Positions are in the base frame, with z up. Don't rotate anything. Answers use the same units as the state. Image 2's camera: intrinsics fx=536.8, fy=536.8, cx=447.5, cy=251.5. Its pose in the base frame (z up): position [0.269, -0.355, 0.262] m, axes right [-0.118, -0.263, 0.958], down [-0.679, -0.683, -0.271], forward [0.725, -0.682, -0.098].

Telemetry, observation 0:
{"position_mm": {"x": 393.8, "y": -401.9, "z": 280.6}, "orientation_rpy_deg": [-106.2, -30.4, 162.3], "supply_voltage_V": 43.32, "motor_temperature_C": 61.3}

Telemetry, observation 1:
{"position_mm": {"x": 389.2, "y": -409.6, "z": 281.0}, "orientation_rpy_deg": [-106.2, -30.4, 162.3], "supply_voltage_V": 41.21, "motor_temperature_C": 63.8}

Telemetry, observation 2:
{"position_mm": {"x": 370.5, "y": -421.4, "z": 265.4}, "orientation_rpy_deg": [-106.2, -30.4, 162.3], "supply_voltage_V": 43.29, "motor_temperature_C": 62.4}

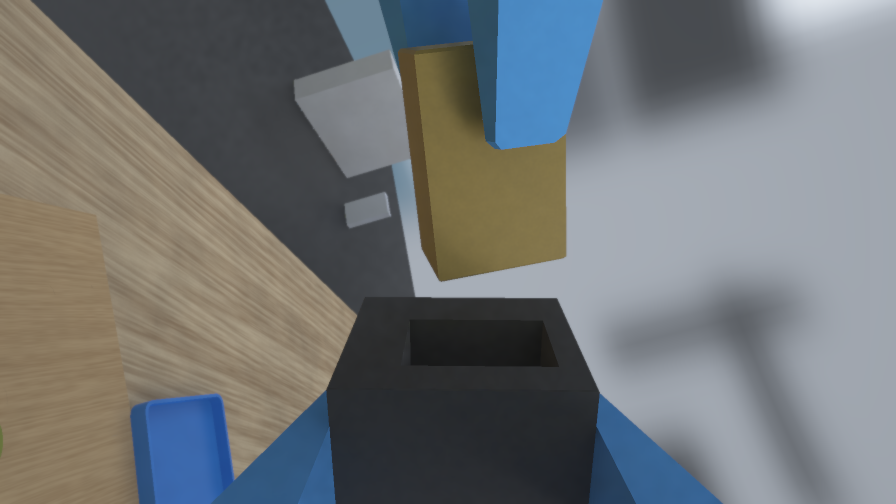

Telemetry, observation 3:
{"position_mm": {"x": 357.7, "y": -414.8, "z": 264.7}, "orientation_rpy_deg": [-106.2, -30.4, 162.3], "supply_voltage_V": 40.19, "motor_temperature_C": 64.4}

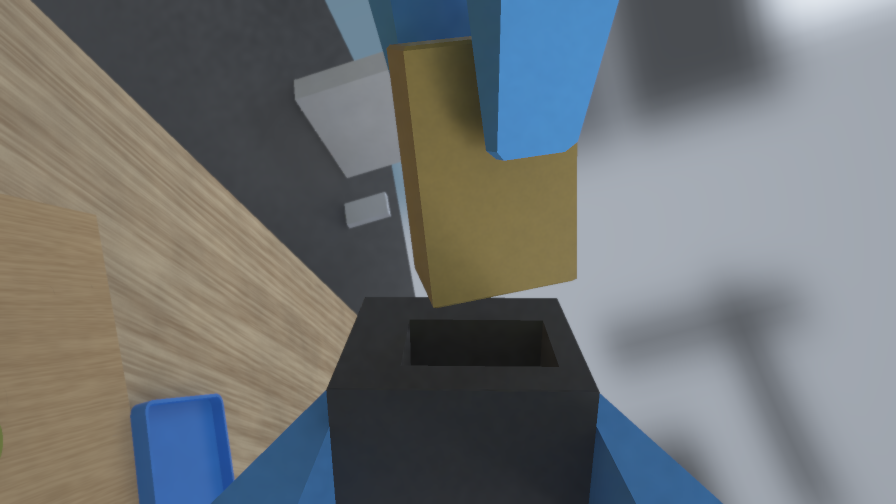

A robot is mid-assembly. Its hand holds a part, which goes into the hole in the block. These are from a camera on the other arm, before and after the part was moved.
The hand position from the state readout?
{"x": 357.7, "y": -414.8, "z": 264.7}
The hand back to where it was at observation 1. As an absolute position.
{"x": 389.2, "y": -409.6, "z": 281.0}
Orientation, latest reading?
[-106.2, -30.4, 162.3]
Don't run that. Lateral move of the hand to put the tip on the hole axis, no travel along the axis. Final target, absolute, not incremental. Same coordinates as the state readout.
{"x": 357.9, "y": -414.0, "z": 262.1}
